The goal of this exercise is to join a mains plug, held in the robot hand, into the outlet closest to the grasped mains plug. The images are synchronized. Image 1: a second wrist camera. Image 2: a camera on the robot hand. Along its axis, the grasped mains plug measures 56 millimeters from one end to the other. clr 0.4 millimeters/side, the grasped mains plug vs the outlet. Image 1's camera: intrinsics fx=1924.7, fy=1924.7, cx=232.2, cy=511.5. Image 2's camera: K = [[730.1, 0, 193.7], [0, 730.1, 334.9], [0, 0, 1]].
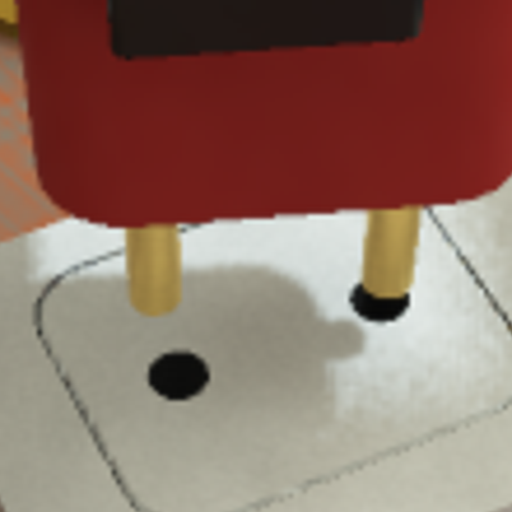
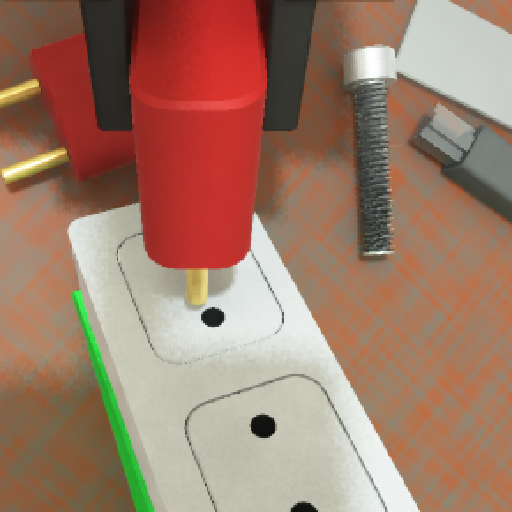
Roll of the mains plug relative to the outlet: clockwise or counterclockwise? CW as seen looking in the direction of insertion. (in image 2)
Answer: Clockwise
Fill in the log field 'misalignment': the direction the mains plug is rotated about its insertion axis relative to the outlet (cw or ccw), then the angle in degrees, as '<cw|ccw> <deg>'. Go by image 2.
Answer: cw 20
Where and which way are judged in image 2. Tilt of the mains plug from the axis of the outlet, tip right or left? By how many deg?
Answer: 0°
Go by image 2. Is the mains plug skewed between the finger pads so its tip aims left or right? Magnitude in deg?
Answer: 0°
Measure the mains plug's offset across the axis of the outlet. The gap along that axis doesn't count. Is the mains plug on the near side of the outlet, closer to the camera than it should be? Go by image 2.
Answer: No
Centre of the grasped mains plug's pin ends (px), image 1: (271, 290)
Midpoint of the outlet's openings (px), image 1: (280, 337)
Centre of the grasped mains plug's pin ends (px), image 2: (196, 261)
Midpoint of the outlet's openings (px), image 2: (197, 283)
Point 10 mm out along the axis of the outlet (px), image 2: (198, 254)
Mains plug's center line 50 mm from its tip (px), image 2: (197, 59)
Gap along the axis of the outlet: 6.5 mm
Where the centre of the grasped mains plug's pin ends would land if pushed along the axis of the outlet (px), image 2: (196, 280)
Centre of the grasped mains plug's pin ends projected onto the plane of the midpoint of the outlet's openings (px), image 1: (270, 340)
